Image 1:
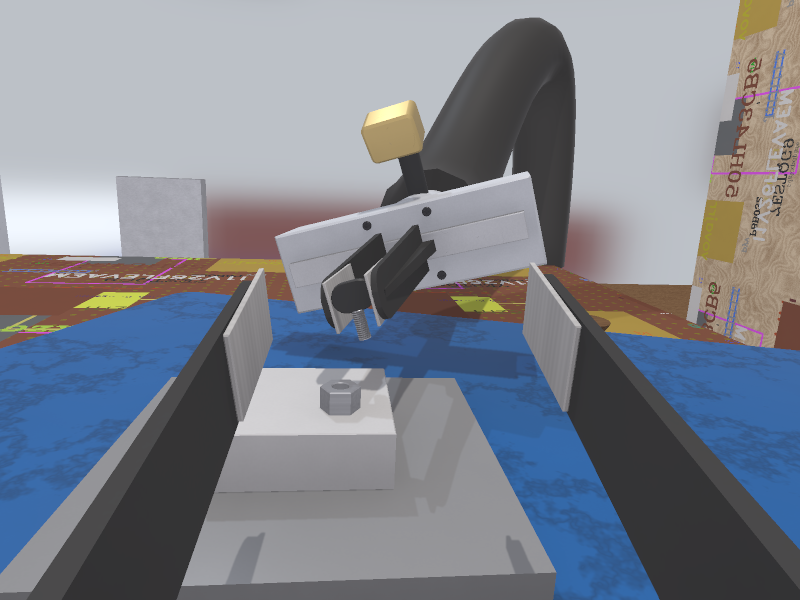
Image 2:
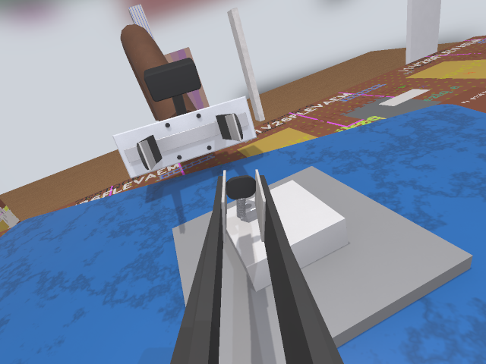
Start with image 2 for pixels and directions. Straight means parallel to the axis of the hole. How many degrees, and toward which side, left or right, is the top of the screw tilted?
16 degrees, right
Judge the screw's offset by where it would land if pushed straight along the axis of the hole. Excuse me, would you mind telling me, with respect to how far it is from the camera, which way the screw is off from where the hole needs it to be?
Too near the camera
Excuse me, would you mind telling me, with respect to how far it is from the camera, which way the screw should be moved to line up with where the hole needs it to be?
Farther from the camera
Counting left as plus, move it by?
-5 mm
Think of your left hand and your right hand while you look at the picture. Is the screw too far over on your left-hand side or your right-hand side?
It's too far over on the left-hand side.
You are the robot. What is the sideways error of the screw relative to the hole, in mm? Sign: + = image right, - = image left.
-5 mm
